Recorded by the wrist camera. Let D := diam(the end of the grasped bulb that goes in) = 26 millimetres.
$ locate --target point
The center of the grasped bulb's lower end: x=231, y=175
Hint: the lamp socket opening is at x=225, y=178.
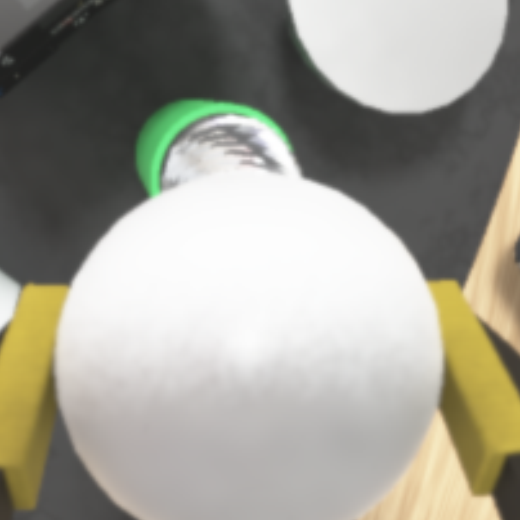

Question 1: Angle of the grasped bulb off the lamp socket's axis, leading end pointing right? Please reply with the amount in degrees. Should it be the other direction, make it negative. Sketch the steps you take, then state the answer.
Leading end at x=231, y=175
50 mm back along its center line: x=246, y=336
If it were straight, that would be at x=310, y=226
The difference has a component of 55.4 px left
At about 7.65 px/mm, that's 55.4 / 7.65 = 7.2 mm
Its tail end leans asin(7.2 / 50) = 8° that way, so its leading end points right
Answer: 8
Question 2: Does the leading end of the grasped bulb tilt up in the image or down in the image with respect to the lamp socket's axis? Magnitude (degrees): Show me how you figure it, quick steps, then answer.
Leading end at x=231, y=175
50 mm back along its center line: x=246, y=336
If it were straight, that would be at x=310, y=226
The difference has a component of 113.1 px down in the image
At about 7.56 px/mm, that's 113.1 / 7.56 = 15.0 mm
Its tail end leans asin(15.0 / 50) = 17° that way, so its leading end points up in the image
Answer: Up, 17 degrees
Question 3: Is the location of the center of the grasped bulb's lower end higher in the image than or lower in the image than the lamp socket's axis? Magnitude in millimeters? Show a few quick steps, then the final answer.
Leading end at x=231, y=175, lamp socket at x=225, y=178
Gap along the axis ≈ 5.8 mm
Pushed straight in, it lands at x=225, y=172
Its miss has a component of 6.4 px up in the image
Scale that way ≈ 4.93 px/mm
Offset = 6.4 / 4.93 = 1.3 mm
Answer: Higher, 1.3 mm
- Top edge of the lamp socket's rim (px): x=225, y=111
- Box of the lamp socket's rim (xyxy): [158, 111, 289, 243]
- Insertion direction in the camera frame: [-0.16, -0.06, 0.99]
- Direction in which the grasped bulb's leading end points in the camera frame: [-0.01, -0.36, 0.93]
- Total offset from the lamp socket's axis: 1.3 mm
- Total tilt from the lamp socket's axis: 19 degrees
